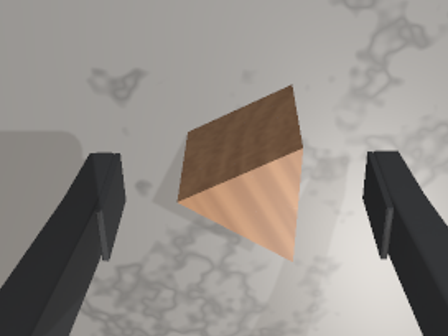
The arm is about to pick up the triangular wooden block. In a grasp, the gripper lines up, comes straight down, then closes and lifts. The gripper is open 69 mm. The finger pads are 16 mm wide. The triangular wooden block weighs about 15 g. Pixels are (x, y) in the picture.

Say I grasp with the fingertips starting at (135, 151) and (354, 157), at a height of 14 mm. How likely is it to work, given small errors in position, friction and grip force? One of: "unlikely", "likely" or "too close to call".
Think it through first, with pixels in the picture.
Way in: clear.
The fingers overlap it by 25 mm from their tips.
Width at the pads: 33 mm
Once gripped, the pads press on it head-on.
Weight: about 15 g
Center of mass: (256, 167), 5 mm horizontally from the middle of where it's gripped
The pads can hold that.
Answer: likely
